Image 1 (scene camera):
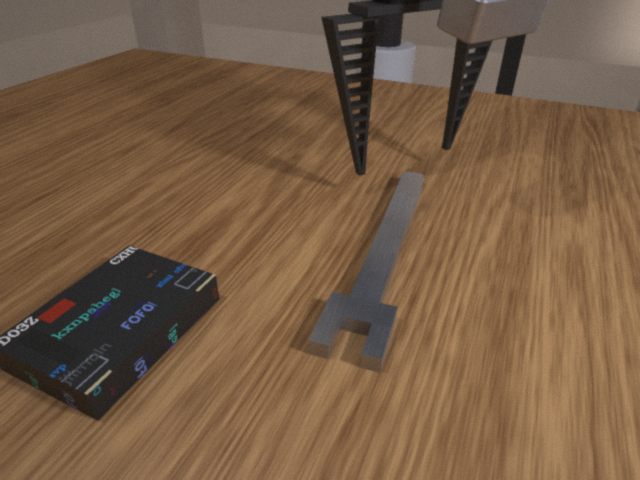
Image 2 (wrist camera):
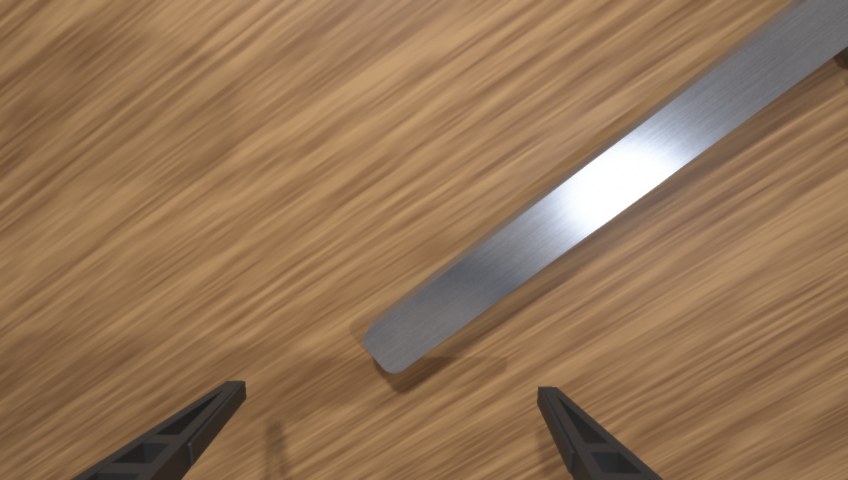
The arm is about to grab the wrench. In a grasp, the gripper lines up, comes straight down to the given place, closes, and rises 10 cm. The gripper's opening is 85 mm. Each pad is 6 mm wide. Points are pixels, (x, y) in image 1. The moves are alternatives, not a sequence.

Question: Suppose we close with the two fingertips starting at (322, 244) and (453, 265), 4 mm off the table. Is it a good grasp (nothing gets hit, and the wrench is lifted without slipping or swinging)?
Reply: Yes

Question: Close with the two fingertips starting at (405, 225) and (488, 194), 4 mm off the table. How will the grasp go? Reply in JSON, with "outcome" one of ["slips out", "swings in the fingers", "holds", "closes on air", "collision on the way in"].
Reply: {"outcome": "collision on the way in"}

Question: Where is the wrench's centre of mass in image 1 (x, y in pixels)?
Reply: (384, 252)

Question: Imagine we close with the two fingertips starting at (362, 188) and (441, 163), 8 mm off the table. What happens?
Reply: It slips out as the fingers close.

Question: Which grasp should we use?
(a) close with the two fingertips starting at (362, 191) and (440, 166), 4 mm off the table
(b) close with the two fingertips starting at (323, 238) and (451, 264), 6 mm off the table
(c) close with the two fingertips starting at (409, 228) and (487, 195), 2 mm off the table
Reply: (b)
